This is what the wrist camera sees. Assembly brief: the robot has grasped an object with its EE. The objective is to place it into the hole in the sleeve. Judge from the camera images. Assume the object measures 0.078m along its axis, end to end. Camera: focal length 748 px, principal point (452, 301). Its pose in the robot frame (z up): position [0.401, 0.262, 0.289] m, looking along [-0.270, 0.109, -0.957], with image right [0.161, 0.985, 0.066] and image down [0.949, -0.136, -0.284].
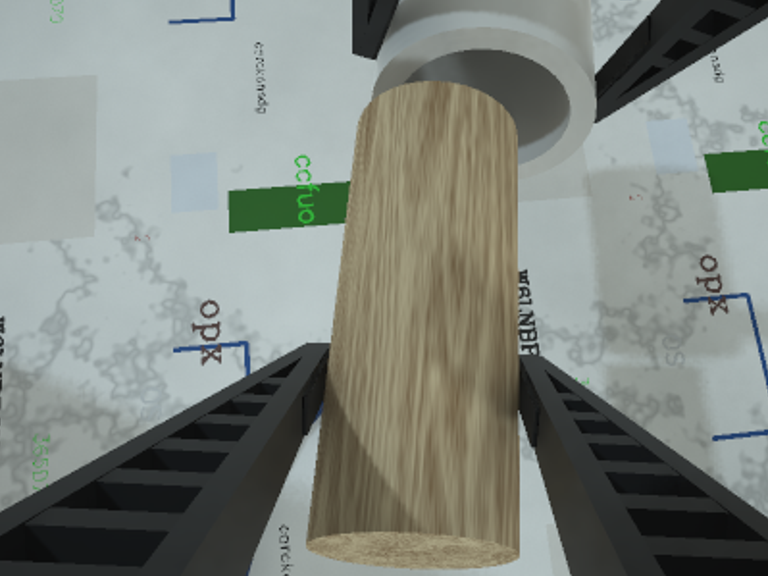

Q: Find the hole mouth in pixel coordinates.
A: (482, 115)

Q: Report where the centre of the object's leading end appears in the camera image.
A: (437, 139)

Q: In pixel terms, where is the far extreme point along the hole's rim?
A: (477, 169)

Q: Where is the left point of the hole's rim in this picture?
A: (396, 110)

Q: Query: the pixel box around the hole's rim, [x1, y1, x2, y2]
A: [396, 49, 570, 169]

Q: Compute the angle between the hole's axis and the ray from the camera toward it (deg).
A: 48

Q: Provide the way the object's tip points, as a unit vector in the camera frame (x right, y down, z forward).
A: [0.04, -0.88, 0.47]

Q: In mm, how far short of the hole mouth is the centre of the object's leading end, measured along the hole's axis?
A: 7 mm

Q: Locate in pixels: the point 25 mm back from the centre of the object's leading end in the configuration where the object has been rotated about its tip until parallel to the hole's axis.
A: (429, 247)

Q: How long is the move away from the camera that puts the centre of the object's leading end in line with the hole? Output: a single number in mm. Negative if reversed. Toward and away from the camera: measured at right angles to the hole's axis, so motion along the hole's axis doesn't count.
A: 0

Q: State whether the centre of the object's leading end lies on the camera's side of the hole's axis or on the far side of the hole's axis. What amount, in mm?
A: 0 mm

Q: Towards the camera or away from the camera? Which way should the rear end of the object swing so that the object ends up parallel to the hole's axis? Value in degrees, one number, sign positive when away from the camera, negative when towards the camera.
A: 0

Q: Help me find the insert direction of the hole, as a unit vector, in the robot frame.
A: [-0.96, 0.22, -0.19]

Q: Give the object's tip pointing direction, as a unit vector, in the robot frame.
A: [-0.96, 0.21, -0.19]

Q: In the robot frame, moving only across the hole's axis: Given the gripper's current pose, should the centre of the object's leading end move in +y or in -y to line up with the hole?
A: +y

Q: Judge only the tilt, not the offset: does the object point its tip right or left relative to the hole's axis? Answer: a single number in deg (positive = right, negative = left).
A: -1

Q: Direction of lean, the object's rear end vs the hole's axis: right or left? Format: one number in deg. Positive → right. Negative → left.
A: 1

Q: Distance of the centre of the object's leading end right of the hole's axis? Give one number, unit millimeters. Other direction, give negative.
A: -9
